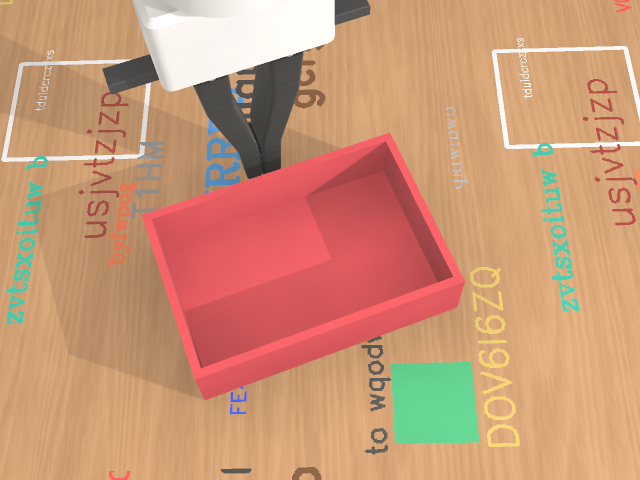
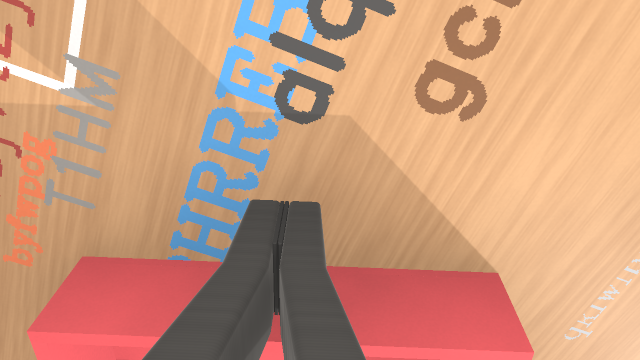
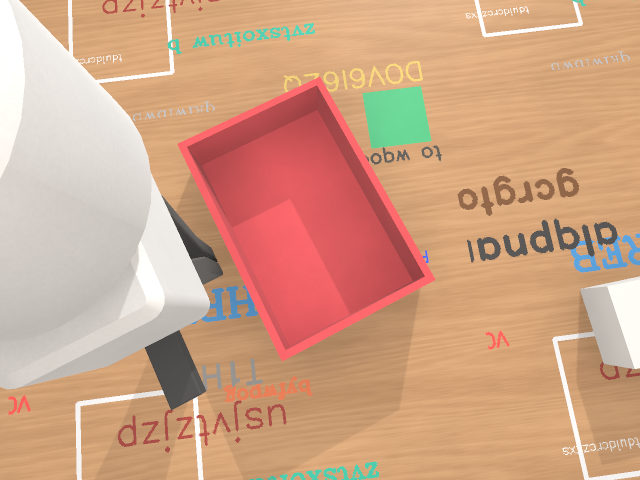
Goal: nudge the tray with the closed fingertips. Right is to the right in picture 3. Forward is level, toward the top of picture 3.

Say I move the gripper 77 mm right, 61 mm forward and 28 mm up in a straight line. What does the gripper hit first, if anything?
The tray
